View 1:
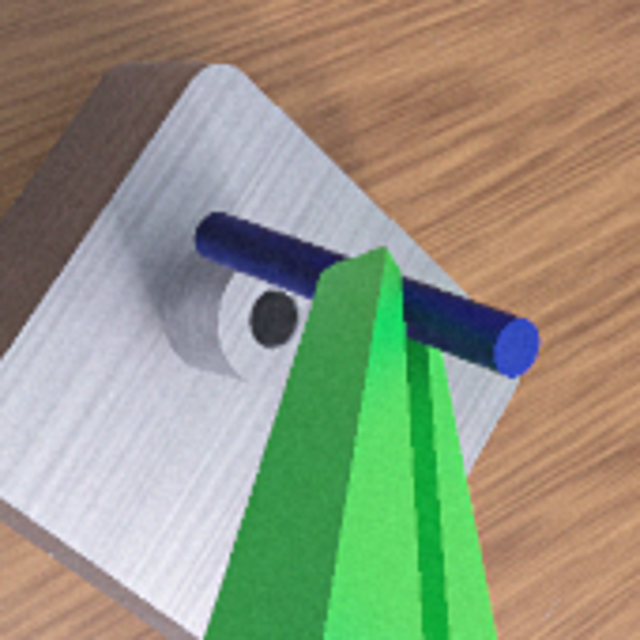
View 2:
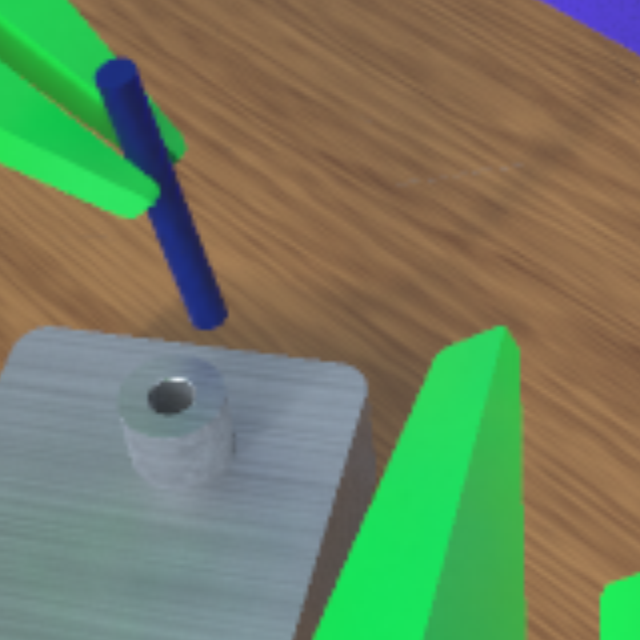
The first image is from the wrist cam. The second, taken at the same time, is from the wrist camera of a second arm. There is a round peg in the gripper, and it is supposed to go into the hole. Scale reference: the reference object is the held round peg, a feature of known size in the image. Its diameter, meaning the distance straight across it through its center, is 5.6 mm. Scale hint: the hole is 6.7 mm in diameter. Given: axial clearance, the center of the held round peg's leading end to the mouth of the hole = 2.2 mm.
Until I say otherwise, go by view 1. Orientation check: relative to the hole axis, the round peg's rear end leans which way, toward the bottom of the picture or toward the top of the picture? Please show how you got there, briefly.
Tip at (215, 235)
30 mm back along its center line: (385, 299)
If it were straight, that would be at (385, 259)
The difference has a component of 38.7 px toward the bottom of the picture
At about 10.26 px/mm, that's 38.7 / 10.26 = 3.8 mm
Its rear end leans asin(3.8 / 30) = 7° that way, so its tip points toward the top of the picture
So: down
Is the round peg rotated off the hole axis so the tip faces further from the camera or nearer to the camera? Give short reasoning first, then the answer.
Tip at (215, 235)
30 mm back along its center line: (385, 299)
If it were straight, that would be at (385, 259)
The difference has a component of 8.7 px further from the camera
At about 7.89 px/mm, that's 8.7 / 7.89 = 1.1 mm
Its rear end leans asin(1.1 / 30) = 2° that way, so its tip points nearer to the camera
So: nearer
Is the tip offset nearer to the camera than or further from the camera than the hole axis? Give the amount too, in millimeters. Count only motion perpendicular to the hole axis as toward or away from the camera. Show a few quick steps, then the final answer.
View 1: tip at (215, 235), hole at (274, 318)
View 2: tip at (209, 315), hole at (171, 395)
Let g be the gap along the axis, d the offset away from view 1's camera, and s the offset downward in view 1
s ≈ -8.0 mm
In view 1 it looks -8.1 mm out along the axis: 0.59 g + 0.81 d + 0.03 s = -8.1
In view 2 it looks 10.0 mm out along the axis: 0.67 g - 0.75 d = 10.0
Solving: g = 2.2 mm, d = -11.3 mm
So: 11.3 mm nearer
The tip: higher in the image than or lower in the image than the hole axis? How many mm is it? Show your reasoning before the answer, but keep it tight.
Tip at (215, 235), hole at (274, 318)
Gap along the axis ≈ 2.2 mm
Pushed straight in, it lands at (204, 234)
Its miss has a component of 71.4 px toward the top of the picture
Scale that way ≈ 8.88 px/mm
Offset = 71.4 / 8.88 = 8.0 mm
So: 8.0 mm higher
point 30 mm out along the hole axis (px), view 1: (443, 351)
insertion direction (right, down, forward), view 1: [-0.64, -0.07, 0.76]
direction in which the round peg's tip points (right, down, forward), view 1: [-0.64, -0.20, 0.74]
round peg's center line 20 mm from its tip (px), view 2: (173, 224)
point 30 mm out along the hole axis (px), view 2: (136, 244)
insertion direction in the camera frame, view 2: [-0.02, 0.65, 0.76]
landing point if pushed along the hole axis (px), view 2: (211, 325)
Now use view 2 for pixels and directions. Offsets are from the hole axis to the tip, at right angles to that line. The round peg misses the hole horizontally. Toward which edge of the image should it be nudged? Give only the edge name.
left
